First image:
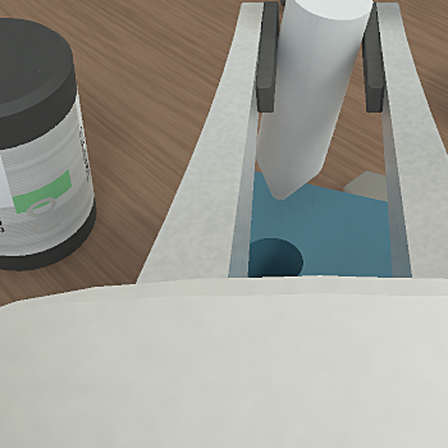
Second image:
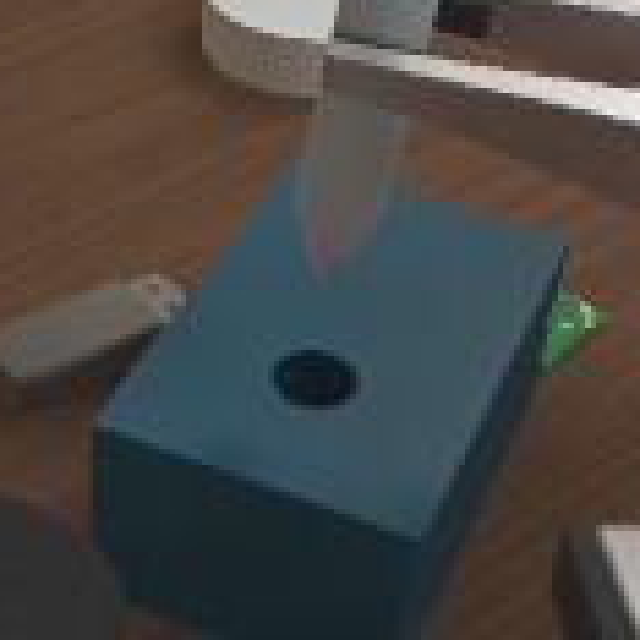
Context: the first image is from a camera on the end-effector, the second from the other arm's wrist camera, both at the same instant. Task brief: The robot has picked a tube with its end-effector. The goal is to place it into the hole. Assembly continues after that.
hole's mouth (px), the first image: (272,261)
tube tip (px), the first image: (279,193)
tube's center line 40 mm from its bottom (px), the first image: (321,33)
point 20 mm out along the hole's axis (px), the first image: (275,195)
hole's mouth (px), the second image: (314,379)
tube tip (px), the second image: (321,272)
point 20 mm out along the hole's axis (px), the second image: (327,275)
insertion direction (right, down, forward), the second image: [-0.01, 0.68, 0.74]
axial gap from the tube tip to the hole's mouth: 20 mm
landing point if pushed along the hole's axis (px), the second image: (309,375)
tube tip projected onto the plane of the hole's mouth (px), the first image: (275,258)
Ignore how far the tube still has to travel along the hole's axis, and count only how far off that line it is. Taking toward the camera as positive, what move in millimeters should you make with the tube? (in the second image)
1 mm
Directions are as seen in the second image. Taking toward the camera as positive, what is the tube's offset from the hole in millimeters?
-1 mm
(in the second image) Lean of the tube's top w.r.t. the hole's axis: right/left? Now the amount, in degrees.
right, 6°
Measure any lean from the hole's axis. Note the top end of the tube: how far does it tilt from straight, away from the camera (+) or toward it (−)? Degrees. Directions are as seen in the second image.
7°
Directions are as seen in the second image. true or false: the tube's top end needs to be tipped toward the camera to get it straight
true
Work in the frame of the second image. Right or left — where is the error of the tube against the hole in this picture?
Left
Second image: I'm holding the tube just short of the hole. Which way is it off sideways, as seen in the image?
Left.
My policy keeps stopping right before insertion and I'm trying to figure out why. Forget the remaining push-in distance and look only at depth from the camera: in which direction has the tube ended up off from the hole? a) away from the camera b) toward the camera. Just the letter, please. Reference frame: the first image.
a
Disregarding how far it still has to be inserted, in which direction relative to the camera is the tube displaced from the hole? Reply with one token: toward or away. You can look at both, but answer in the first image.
away
